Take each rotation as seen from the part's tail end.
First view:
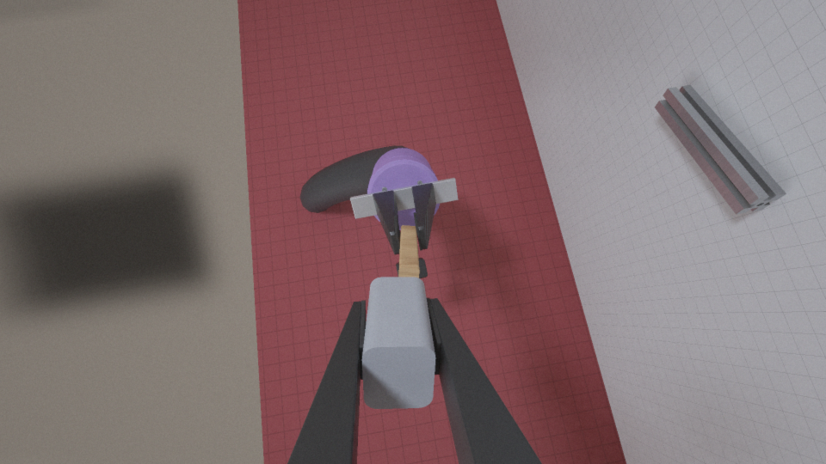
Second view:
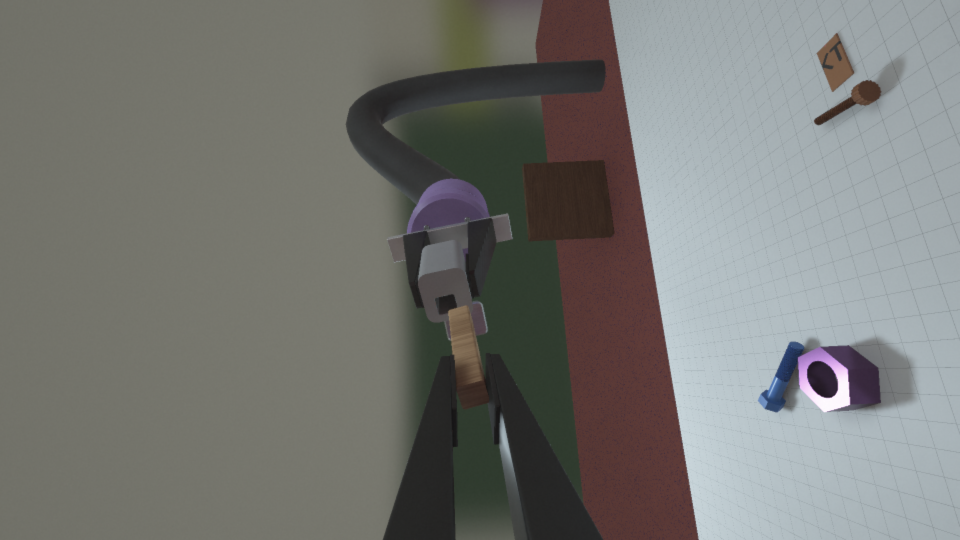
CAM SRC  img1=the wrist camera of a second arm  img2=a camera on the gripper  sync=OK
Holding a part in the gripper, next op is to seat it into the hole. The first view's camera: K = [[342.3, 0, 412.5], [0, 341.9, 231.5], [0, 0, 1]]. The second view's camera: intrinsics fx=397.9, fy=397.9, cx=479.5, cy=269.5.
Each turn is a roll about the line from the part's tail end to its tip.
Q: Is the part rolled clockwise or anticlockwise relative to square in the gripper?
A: anticlockwise

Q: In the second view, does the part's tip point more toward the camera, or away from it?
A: away

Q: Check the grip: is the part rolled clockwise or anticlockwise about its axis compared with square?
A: anticlockwise
